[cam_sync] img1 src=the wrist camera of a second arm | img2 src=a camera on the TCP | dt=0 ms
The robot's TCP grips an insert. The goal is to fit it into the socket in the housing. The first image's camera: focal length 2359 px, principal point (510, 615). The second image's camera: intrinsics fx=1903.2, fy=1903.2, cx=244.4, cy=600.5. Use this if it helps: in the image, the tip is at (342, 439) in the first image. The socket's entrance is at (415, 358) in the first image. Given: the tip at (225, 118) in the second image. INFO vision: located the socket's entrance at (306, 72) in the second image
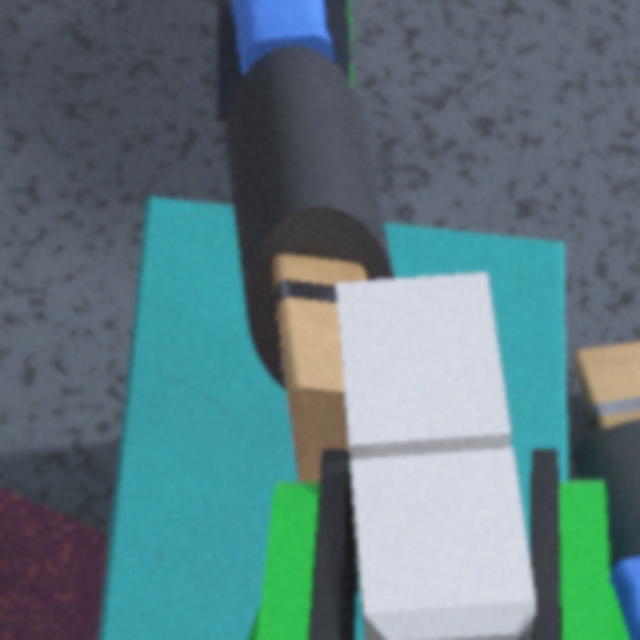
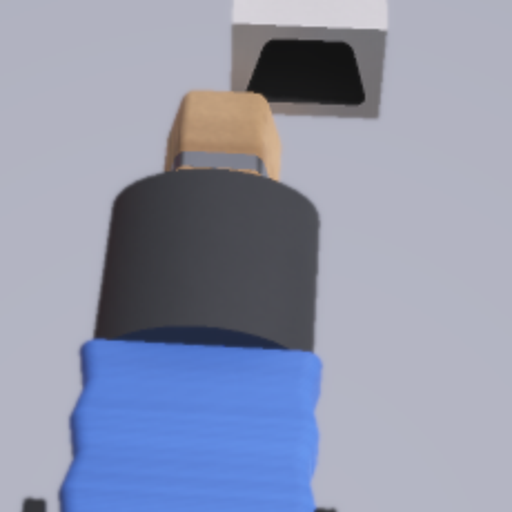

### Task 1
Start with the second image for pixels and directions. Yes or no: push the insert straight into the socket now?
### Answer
No. Swing the insert's tail end 3° towards the camera, pivoting on its tip. Shift the insert 8.0 mm right and 5.7 mm towards the camera. Then slide it straight in.
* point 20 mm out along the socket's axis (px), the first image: (395, 181)
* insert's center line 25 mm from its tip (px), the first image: (309, 227)
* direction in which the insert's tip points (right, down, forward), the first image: [0.15, 0.74, -0.66]
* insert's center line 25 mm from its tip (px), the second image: (208, 289)
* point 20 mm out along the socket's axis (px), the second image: (303, 198)
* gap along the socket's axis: 0.4 mm
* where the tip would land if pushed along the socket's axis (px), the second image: (225, 115)
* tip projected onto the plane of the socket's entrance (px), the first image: (342, 443)
